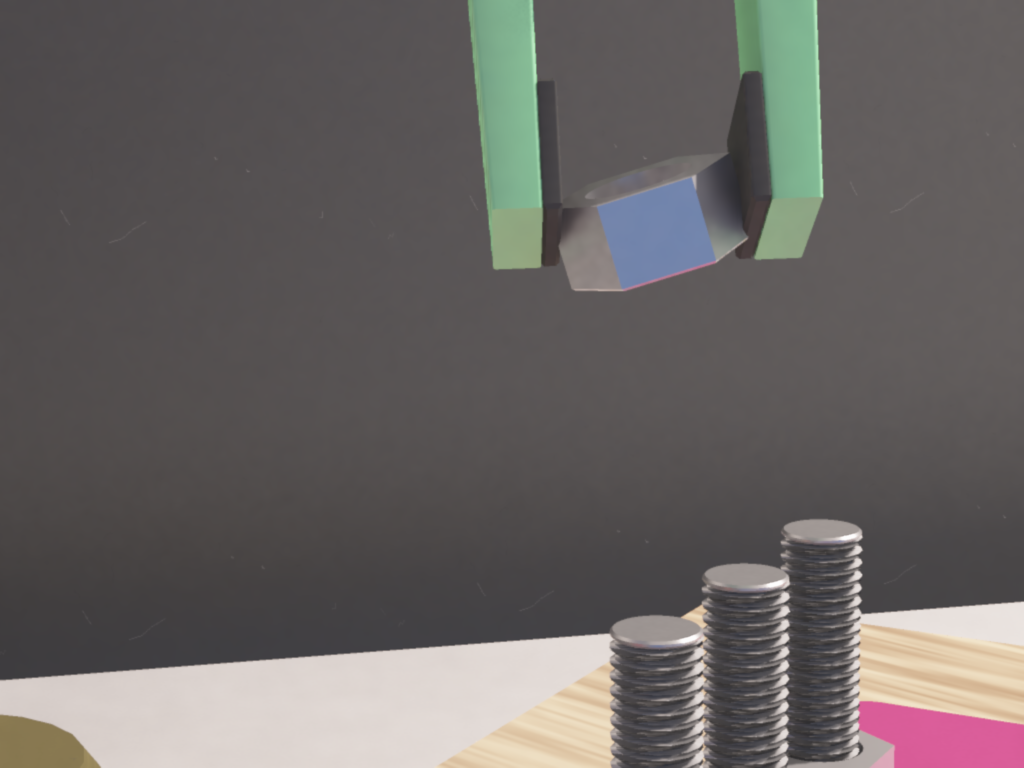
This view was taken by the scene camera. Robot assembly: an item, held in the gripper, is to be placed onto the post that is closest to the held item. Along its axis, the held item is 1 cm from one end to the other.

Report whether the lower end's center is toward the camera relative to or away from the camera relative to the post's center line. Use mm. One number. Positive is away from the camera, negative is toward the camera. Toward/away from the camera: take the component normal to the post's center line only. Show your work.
Lower end at [662, 263], post at [656, 628]
Gap along the axis ≈ 45.8 mm
Pushed straight on, it lands at [664, 638]
Its miss has a component of 9.7 px toward the camera
Scale that way ≈ 2.43 px/mm
Offset = 9.7 / 2.43 = 4.0 mm
=> -4.0
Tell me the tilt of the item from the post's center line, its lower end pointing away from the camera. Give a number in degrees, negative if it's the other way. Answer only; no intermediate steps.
4
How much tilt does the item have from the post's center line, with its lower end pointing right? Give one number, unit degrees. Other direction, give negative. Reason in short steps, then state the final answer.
Lower end at [662, 263]
10 mm back along its center line: [638, 182]
If it were straight, that would be at [662, 178]
The difference has a component of 23.9 px left
At about 8.6 px/mm, that's 23.9 / 8.6 = 2.8 mm
Its top leans asin(2.8 / 10) = 16° that way, so its lower end points right
=> 16
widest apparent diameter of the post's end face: 93 px
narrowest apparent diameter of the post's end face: 27 px
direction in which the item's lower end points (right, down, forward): [0.30, 0.93, 0.22]
